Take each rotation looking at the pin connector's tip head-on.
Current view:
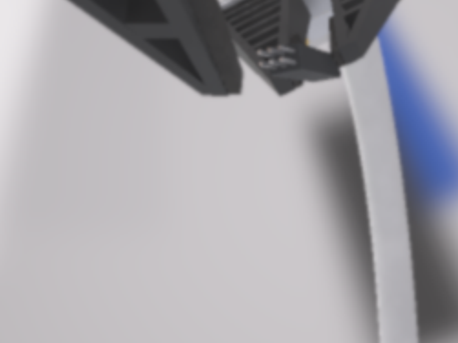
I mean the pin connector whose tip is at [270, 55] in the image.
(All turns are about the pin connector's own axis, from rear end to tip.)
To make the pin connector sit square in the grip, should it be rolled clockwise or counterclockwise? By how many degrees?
16 degrees counterclockwise
